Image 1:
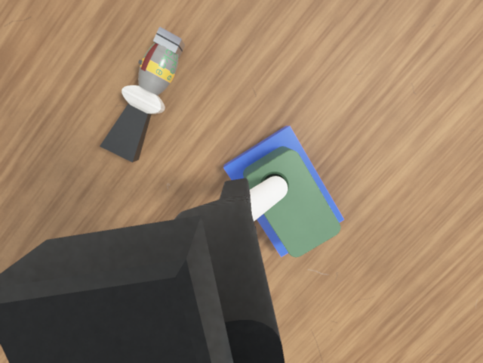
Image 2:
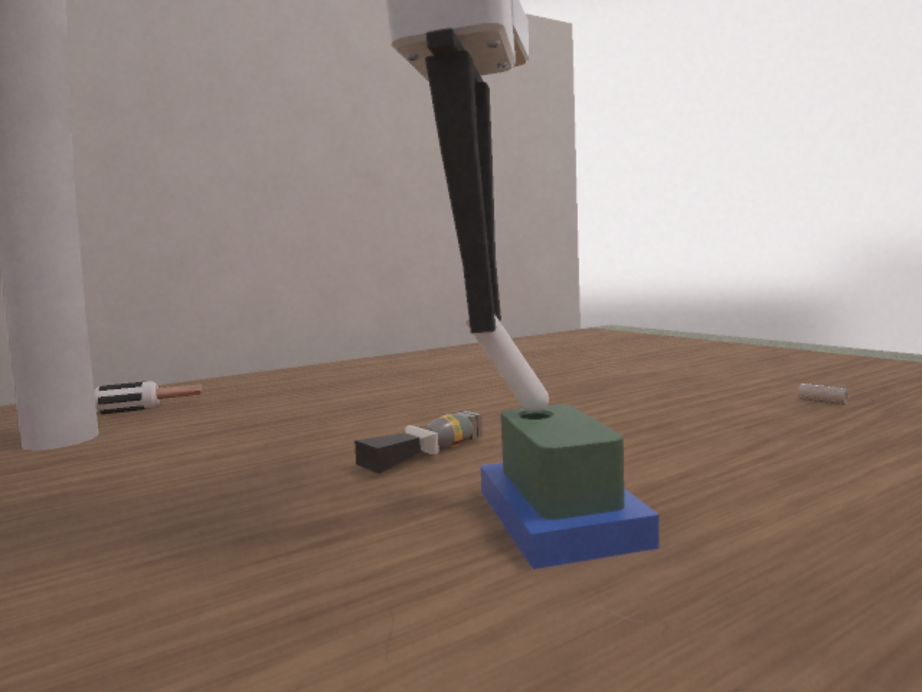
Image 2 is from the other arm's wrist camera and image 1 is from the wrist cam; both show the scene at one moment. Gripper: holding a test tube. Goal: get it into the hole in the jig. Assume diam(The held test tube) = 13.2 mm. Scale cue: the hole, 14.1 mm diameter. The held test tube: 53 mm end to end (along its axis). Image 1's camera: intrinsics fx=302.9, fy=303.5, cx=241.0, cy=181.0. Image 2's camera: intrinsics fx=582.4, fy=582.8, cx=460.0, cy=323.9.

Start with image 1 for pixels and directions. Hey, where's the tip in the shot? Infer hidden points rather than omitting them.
(279, 185)
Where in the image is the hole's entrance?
(274, 185)
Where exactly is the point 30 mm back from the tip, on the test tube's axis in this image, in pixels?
(256, 201)
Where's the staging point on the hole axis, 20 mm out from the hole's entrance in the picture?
(279, 194)
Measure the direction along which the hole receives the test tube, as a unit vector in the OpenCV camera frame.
[-0.04, -0.19, 0.98]
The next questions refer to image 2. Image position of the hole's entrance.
(535, 414)
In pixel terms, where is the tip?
(542, 410)
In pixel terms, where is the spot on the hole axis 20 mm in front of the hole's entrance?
(533, 371)
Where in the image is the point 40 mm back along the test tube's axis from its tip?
(493, 337)
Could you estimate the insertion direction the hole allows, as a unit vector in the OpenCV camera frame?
[0.05, 0.99, 0.11]
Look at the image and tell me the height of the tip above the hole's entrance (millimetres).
2 mm
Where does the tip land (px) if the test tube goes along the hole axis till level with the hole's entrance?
(542, 414)
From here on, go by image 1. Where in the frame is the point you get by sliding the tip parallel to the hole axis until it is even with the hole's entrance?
(279, 184)
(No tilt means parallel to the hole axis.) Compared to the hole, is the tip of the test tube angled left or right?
Right.
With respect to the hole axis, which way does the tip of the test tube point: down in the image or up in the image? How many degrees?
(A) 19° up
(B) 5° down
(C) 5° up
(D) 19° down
C
